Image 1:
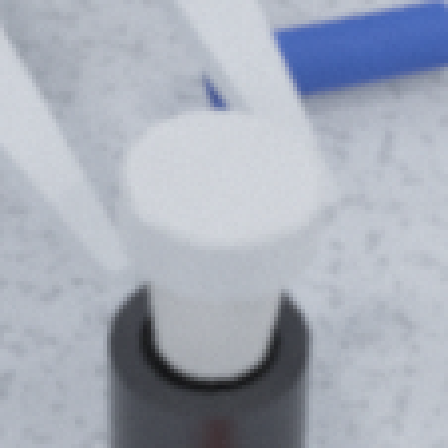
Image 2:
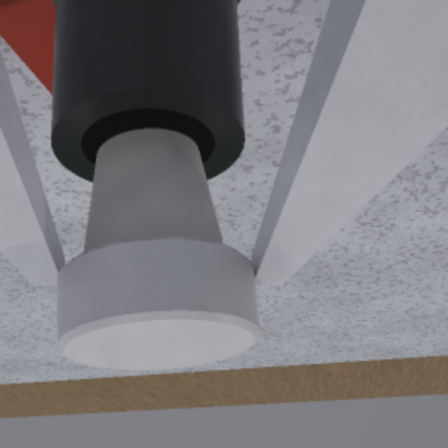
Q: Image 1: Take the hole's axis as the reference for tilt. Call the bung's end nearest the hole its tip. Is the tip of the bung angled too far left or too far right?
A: Too far left

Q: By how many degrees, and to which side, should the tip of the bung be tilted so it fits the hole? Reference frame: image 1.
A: 2.3° to the right

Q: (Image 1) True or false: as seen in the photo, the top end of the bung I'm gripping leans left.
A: False

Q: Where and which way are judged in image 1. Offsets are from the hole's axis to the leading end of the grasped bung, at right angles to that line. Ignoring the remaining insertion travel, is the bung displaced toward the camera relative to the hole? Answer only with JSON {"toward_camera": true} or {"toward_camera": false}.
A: {"toward_camera": true}

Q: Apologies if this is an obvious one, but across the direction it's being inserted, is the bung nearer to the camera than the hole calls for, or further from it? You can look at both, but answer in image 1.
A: nearer

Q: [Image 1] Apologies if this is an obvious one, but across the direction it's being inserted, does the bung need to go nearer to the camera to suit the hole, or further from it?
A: further
